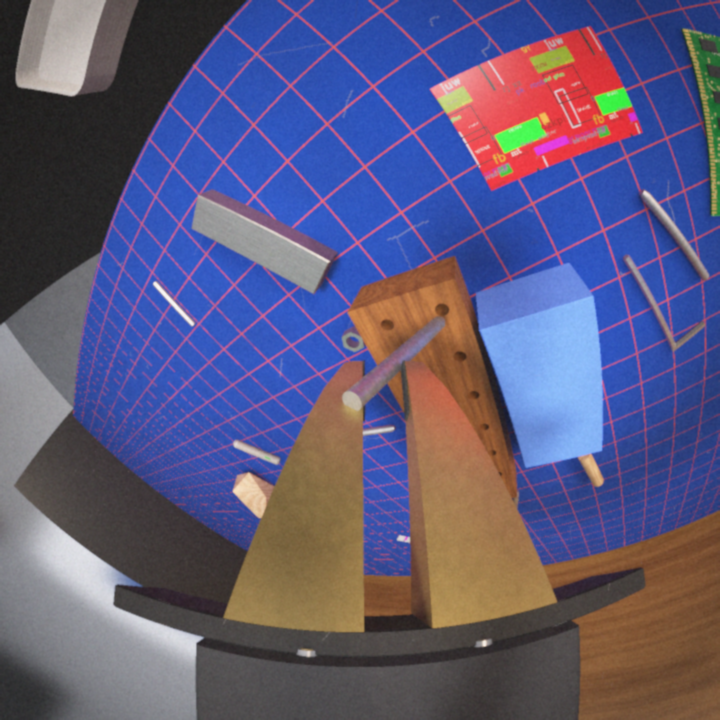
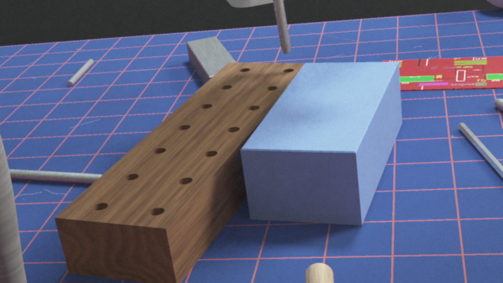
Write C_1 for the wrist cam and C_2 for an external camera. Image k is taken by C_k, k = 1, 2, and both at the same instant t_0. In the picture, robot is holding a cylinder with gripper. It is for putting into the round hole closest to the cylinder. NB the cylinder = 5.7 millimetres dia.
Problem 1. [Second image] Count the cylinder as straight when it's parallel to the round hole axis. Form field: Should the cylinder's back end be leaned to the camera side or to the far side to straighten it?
The back end should be leaned 20.5° to the camera side.

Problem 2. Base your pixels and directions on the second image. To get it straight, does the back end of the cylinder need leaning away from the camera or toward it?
Toward the camera

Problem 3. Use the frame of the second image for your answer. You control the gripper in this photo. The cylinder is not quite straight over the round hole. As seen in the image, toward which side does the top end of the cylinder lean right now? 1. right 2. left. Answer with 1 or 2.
2
